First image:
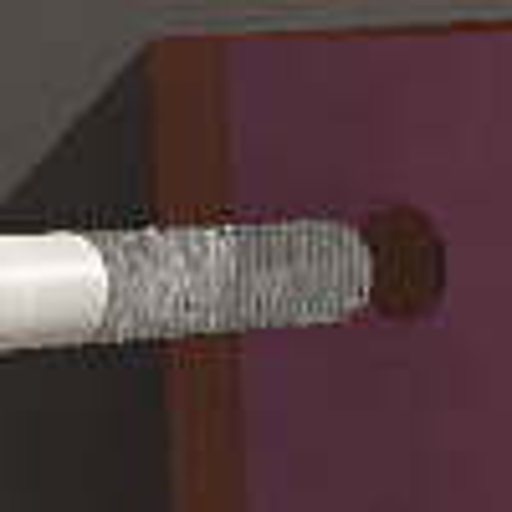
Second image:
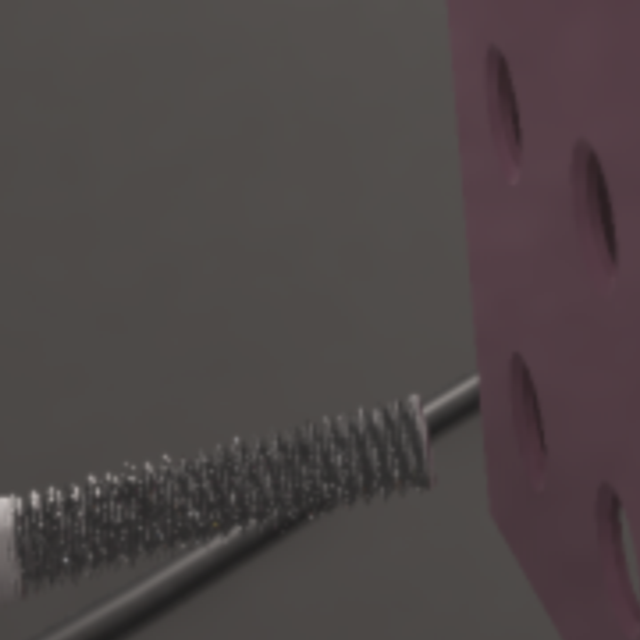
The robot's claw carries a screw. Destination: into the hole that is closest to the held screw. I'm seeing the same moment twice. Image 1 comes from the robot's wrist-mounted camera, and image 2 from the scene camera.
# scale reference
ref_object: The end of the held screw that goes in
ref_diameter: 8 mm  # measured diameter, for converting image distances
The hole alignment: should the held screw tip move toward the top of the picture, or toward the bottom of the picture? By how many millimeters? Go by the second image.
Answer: Down, 0.4 mm

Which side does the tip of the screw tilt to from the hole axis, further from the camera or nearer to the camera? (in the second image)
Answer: Nearer

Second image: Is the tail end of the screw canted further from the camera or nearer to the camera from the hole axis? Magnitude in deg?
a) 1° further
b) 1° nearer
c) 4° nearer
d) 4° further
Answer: d

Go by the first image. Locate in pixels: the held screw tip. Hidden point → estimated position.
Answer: [335, 271]

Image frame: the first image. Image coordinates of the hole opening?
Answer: [390, 263]

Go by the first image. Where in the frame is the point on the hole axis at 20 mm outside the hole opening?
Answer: [233, 289]

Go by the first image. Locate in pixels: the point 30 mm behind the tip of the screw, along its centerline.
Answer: [58, 289]

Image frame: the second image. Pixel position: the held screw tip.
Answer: [425, 440]

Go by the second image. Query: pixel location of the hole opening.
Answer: [527, 421]

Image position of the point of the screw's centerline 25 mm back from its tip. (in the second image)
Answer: [75, 532]

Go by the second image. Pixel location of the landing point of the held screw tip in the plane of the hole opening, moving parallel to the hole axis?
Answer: [526, 416]

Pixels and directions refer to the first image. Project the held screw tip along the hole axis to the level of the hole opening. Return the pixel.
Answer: [394, 261]
